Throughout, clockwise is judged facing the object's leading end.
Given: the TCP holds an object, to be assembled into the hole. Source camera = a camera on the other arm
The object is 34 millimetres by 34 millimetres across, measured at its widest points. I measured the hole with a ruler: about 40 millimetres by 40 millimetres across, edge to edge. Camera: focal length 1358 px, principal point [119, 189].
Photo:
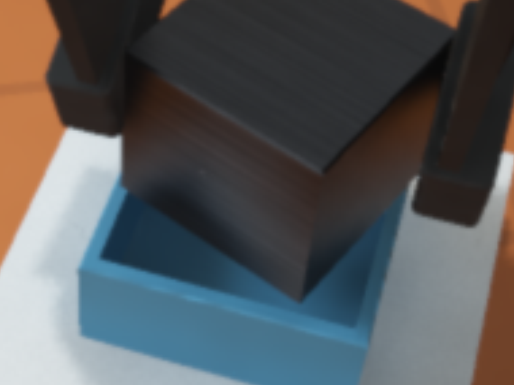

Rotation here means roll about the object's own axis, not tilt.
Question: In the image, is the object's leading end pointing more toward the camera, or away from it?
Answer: Away
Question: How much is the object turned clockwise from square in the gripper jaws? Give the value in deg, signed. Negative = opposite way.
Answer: -22
